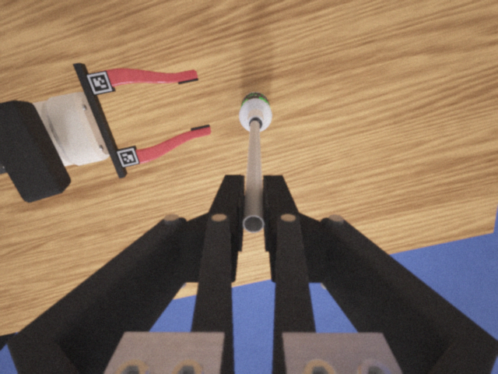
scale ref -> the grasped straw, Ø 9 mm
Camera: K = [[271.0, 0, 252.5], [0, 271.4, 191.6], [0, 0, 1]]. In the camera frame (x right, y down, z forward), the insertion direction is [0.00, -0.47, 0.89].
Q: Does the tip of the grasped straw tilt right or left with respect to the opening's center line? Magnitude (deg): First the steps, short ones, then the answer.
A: Tip at [254, 125]
50 mm back along its center line: [254, 142]
If it were straight, that would be at [254, 141]
The difference has a component of 0.4 px left
At about 1.28 px/mm, that's 0.4 / 1.28 = 0.3 mm
Its back end leans asin(0.3 / 50) = 0° that way
So: 0 degrees
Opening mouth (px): [255, 124]
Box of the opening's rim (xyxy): [248, 117, 262, 130]
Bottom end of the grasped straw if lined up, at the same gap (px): [255, 124]
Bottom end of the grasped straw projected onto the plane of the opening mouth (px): [254, 125]
